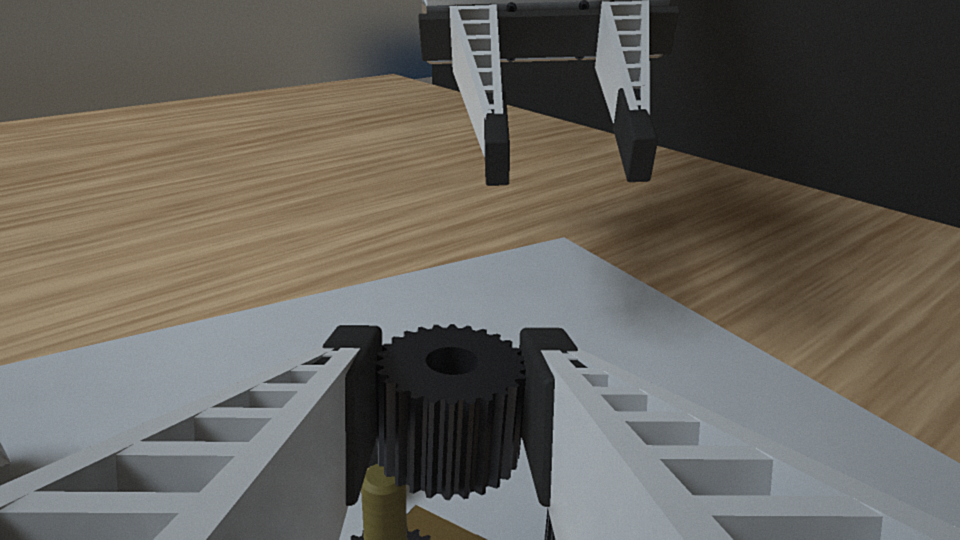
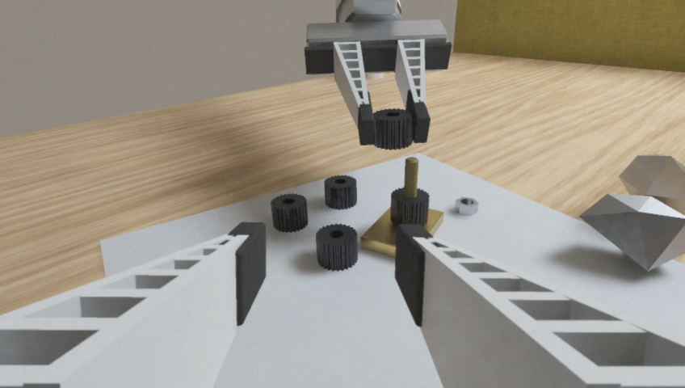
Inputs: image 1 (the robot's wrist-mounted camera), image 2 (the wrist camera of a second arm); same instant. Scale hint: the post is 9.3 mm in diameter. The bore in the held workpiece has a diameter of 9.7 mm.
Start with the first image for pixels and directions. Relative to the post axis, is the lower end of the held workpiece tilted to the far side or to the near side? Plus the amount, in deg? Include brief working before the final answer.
If it were straight, the held workpiece would be seen about 50° from end-on
It's seen about 52° from end-on
Its rear end leans 52 - 50 = 2° to the far side, so its lower end points to the near side
=> 2 deg to the near side
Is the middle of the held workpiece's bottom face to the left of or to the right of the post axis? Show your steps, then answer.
Lower end at (448, 449), post at (383, 474)
Gap along the axis ≈ 10.6 mm
Pushed straight on, it lands at (447, 491)
Its miss has a component of 64.1 px right
Scale that way ≈ 4.95 px/mm
Offset = 64.1 / 4.95 = 12.9 mm
=> Right
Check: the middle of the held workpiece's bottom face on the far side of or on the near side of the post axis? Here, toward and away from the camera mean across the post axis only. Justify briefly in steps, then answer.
The first image: lower end at (448, 449), post at (383, 474)
The second image: lower end at (392, 142), post at (412, 158)
Let g be the gap along the axis, d the offset away from the first image's camera, and s the offset to the right in the first image
s ≈ 12.9 mm
In the first image it looks 3.7 mm out along the axis: 0.74 g + 0.67 d - 0.04 s = 3.7
In the second image it looks 10.6 mm out along the axis: 0.93 g - 0.35 d - 0.1 s = 10.6
Solving: g = 10.7 mm, d = -5.5 mm
=> Near side
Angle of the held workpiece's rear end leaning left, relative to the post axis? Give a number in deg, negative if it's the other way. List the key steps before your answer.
Lower end at (448, 449)
20 mm back along its center line: (452, 361)
If it were straight, that would be at (449, 362)
The difference has a component of 3.0 px right
At about 5.51 px/mm, that's 3.0 / 5.51 = 0.5 mm
Its rear end leans asin(0.5 / 20) = 1° that way, so its lower end points left
=> -1
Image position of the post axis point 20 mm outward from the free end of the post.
(380, 394)
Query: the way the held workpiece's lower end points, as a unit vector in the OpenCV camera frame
[-0.05, 0.91, 0.41]
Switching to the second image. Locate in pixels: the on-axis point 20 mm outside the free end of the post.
(413, 130)
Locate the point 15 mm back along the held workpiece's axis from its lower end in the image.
(392, 121)
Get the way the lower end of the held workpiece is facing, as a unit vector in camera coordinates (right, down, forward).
[0.05, 0.88, 0.47]
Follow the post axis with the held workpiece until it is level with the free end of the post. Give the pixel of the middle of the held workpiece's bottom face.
(391, 157)
